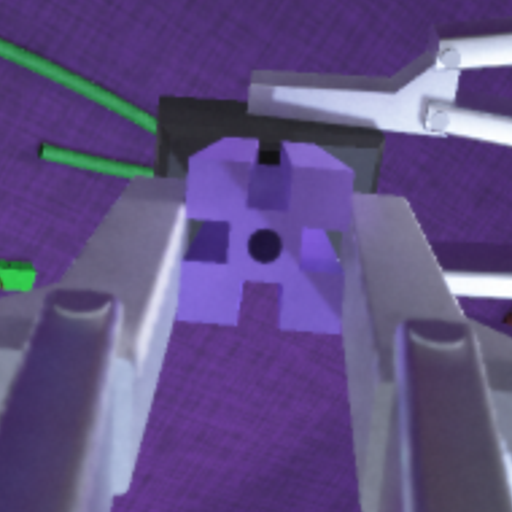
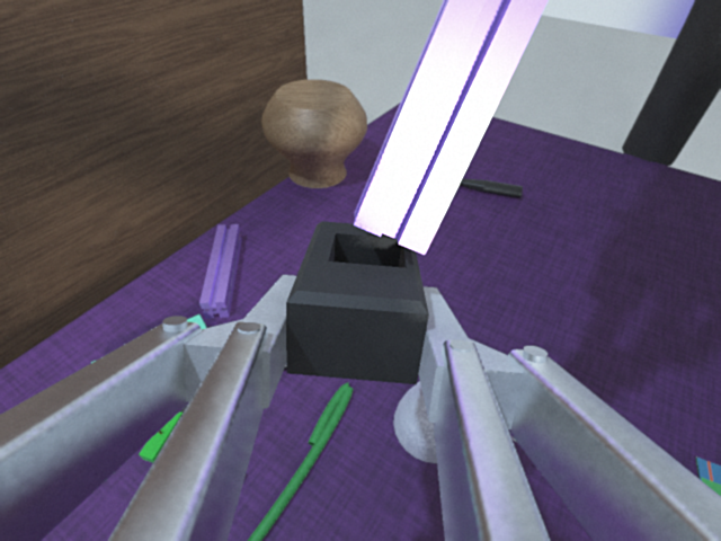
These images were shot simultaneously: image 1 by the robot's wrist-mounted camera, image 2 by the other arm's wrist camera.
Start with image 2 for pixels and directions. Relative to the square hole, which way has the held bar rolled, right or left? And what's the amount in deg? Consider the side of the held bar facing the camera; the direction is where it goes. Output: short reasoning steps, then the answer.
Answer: Across its tip, its midline runs from (354, 218) to (419, 245)
Matched to the square hole, that would run from (354, 218) to (419, 245)
So it's rolled about 0°
=> 0°

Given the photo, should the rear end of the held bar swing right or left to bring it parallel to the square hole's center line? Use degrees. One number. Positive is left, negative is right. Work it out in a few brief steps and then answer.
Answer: Tip at (387, 231)
50 mm back along its center line: (469, 49)
If it were straight, that would be at (409, 26)
The difference has a component of 65.1 px right
At about 4.22 px/mm, that's 65.1 / 4.22 = 15.4 mm
Its rear end leans asin(15.4 / 50) = 18° that way, so its tip points left
=> 18

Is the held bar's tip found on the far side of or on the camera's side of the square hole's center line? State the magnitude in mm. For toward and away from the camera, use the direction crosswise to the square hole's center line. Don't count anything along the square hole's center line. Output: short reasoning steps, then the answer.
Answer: Image 2: tip at (387, 231), square hole at (368, 249)
Image 1: tip at (266, 184), square hole at (254, 192)
Let g be the gap along the axis, d the offset away from image 2's camera, and s the offset to the right in image 2
s ≈ 4.9 mm
In image 2 it looks 5.4 mm out along the axis: 0.92 g + 0.39 d - 0.01 s = 5.4
In image 1 it looks 3.1 mm across the axis (right is positive): -0.92 d + 0.39 s = 3.1
Solving: g = 6.5 mm, d = -1.3 mm
=> camera's side, 1.3 mm

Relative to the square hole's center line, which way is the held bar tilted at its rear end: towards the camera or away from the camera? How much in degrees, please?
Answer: away, 10°
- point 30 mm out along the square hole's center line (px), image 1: (271, 251)
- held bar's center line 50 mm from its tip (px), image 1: (265, 205)
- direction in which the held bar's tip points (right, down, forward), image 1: [0.02, -0.06, 1.00]
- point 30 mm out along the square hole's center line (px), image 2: (377, 143)
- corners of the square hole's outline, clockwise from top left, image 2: (335, 233), (402, 238), (406, 268), (328, 261)
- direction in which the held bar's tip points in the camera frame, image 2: [-0.39, 0.88, 0.27]
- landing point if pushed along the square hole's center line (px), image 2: (384, 252)
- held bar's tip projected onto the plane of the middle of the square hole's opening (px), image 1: (263, 173)
